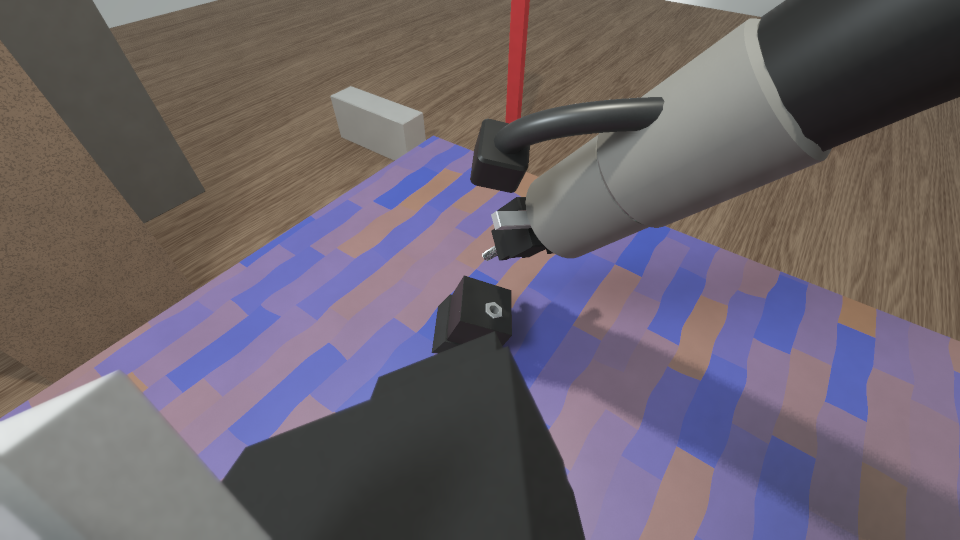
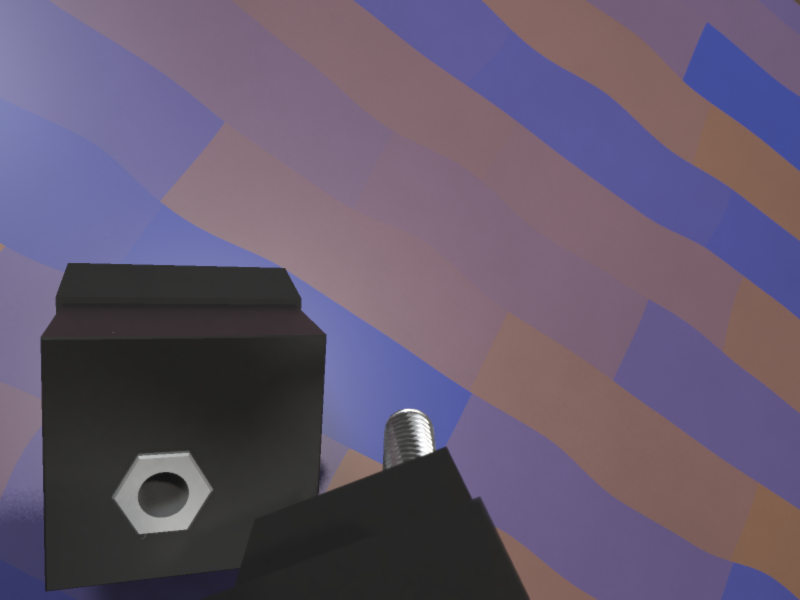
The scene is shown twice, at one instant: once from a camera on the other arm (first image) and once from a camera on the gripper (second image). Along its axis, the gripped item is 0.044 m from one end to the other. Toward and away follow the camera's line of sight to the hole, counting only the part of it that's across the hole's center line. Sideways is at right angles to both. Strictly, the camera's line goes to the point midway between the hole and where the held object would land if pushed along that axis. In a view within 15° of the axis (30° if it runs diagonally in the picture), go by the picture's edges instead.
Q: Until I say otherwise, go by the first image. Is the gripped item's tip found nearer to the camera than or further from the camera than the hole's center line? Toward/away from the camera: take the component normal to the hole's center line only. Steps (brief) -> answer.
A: The first image: tip at [486, 256], hole at [494, 309]
The second image: tip at [409, 429], hole at [163, 494]
Let g be the gap along the axis, d the offset away from the first image's camera, and s the offset to the right in the first image
s ≈ -29.7 mm
In the first image it looks 30.0 mm out along the axis: 0.69 g + 0.73 d + 0.05 s = 30.0
In the second image it looks 37.2 mm across the axis (right is positive): 0.89 d - 0.45 s = 37.2
Solving: g = 17.3 mm, d = 26.8 mm
=> Further

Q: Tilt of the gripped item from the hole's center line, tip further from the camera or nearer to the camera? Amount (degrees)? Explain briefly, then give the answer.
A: Tip at [486, 256]
10 mm back along its center line: [493, 252]
If it were straight, that would be at [491, 248]
The difference has a component of 1.6 px nearer to the camera
At about 0.82 px/mm, that's 1.6 / 0.82 = 2.0 mm
Its back end leans asin(2.0 / 10) = 12° that way, so its tip points further from the camera
=> 12 degrees further

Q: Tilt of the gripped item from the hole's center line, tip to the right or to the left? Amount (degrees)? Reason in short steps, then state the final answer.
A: Tip at [486, 256]
10 mm back along its center line: [493, 252]
If it were straight, that would be at [491, 248]
The difference has a component of 3.9 px to the right
At about 1.26 px/mm, that's 3.9 / 1.26 = 3.1 mm
Its back end leans asin(3.1 / 10) = 18° that way, so its tip points to the left
=> 18 degrees left
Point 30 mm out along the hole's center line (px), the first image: [511, 287]
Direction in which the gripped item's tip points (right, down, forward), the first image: [-0.53, 0.28, 0.80]
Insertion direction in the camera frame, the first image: [-0.40, 0.61, 0.69]
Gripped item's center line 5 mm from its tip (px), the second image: [409, 446]
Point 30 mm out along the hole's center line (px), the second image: [166, 596]
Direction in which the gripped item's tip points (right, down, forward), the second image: [0.00, -0.35, 0.94]
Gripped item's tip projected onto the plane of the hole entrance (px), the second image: [376, 395]
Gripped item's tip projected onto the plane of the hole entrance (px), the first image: [477, 269]
